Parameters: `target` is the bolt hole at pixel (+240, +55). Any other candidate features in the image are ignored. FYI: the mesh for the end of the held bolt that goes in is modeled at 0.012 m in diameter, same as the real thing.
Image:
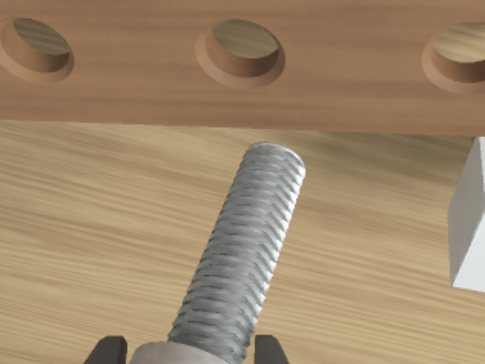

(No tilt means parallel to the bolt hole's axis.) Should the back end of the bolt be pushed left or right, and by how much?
Right, 8°

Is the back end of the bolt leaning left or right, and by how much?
Left, 8°

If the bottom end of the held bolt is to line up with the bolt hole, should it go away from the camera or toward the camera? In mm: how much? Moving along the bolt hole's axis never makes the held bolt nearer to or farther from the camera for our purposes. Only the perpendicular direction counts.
toward, 23.0 mm

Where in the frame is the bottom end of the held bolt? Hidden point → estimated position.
[275, 162]

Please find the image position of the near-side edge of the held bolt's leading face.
[280, 142]

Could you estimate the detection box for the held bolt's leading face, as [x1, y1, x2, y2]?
[245, 140, 305, 184]

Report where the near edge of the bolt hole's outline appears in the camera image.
[245, 27]

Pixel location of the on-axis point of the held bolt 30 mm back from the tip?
[220, 309]

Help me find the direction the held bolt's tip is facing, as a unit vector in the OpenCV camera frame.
[0.27, -0.60, 0.75]

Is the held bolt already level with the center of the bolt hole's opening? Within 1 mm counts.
yes

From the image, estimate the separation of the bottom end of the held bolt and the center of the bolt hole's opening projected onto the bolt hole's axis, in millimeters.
0.9 mm

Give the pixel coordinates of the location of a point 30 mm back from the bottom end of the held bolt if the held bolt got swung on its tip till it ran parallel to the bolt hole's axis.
[246, 314]

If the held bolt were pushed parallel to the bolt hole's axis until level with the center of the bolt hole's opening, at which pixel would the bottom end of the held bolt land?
[275, 159]

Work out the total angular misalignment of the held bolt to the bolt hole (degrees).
8°
